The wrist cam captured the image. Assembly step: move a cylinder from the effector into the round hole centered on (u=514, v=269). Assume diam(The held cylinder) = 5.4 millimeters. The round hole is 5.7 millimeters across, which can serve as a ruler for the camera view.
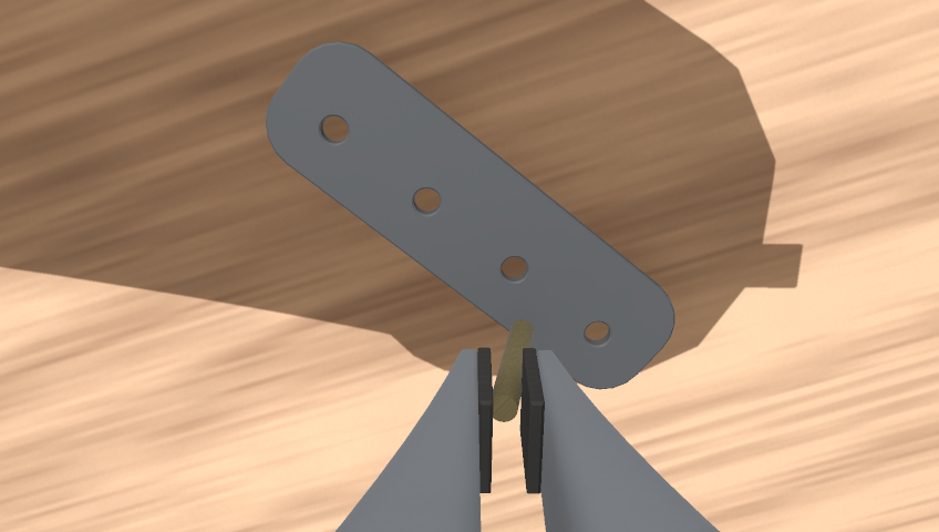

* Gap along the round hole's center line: 3.2 mm
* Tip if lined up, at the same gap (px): (515, 274)
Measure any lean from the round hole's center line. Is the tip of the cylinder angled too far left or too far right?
Too far right
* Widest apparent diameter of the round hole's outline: 26 px
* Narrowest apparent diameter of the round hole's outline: 24 px
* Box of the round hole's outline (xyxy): [501, 257, 527, 282]
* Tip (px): (522, 331)
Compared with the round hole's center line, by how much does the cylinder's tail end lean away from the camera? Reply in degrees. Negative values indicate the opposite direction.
-2
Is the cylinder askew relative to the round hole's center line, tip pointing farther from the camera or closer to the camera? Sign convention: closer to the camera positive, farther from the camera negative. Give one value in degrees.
-2
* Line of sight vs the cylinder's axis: 23°
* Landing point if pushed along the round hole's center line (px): (521, 325)
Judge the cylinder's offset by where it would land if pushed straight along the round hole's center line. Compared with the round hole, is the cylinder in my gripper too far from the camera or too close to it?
It's too far from the camera.
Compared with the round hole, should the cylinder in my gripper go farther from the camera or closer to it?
It should go closer to the camera.
